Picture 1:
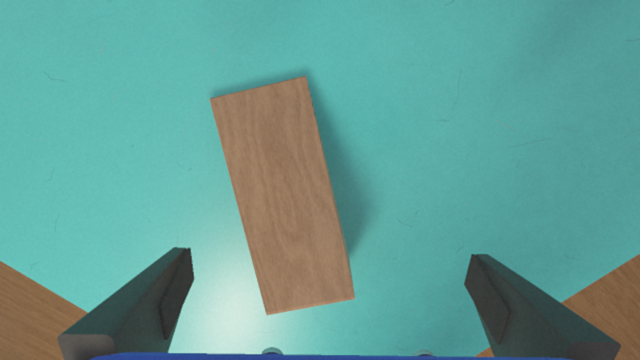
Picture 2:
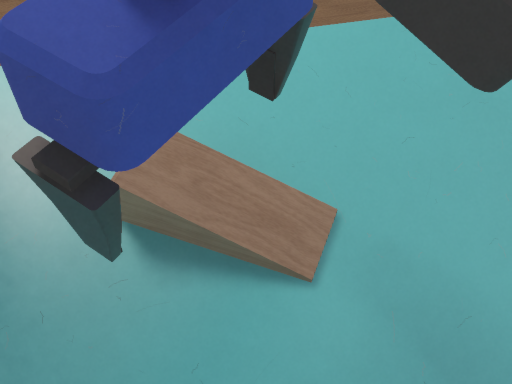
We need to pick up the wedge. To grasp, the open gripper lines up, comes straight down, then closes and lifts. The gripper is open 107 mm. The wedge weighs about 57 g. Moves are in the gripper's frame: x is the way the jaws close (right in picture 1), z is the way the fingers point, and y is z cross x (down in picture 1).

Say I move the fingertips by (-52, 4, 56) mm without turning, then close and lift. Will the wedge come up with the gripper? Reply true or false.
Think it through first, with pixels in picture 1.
Open fingertips: (125, 201) and (330, 206)
Their height above the table: 8 mm
Way in: a finger hits the wedge at (332, 234).
Answer: false

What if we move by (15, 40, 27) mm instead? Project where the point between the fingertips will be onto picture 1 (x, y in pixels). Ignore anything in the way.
(355, 297)

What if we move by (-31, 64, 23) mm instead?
(263, 337)

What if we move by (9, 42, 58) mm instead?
(339, 261)

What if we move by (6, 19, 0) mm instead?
(343, 303)
